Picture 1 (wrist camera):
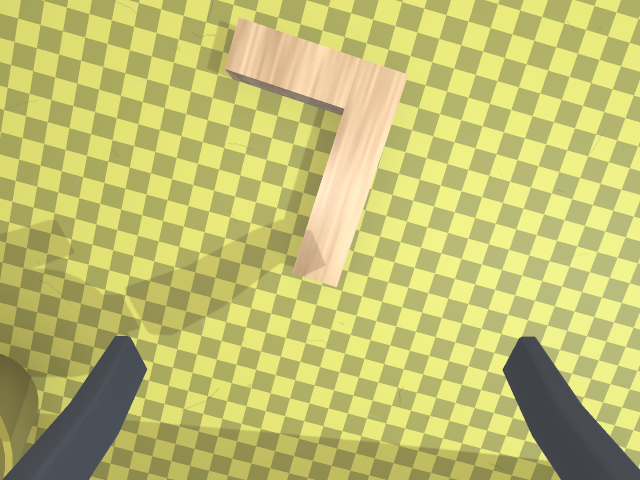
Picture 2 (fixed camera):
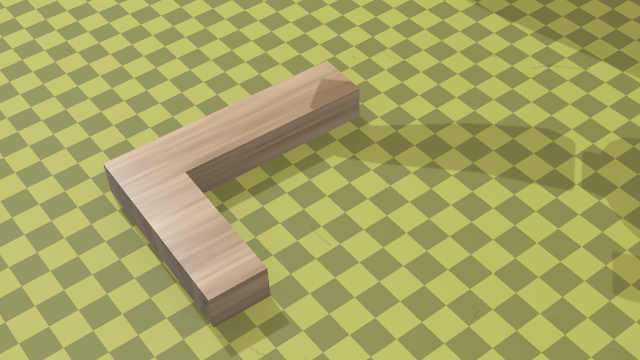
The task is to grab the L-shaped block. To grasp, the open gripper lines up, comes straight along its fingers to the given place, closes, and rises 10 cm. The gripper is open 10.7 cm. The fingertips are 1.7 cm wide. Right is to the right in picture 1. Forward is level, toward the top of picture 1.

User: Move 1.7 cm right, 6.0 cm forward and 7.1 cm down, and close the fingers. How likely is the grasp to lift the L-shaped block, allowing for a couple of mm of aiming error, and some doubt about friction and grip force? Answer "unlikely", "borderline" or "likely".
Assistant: borderline
